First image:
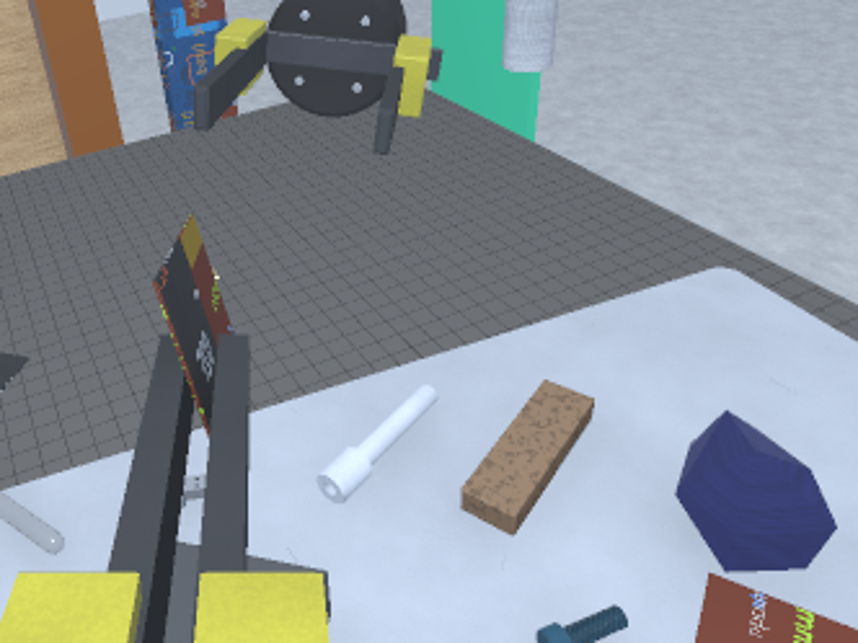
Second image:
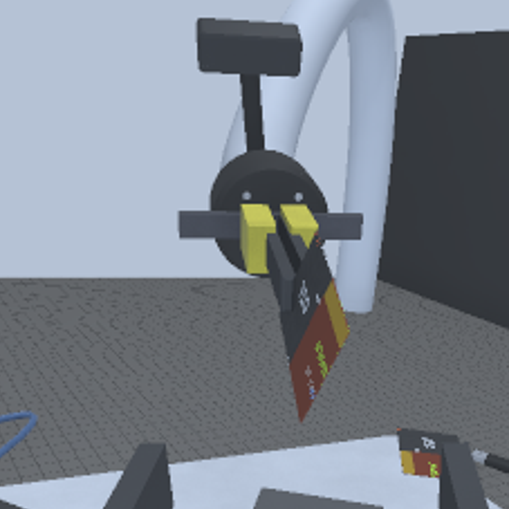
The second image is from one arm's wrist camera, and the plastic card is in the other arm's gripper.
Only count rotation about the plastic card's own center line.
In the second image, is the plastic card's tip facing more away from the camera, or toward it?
toward
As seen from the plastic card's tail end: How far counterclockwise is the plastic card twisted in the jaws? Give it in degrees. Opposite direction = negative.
18
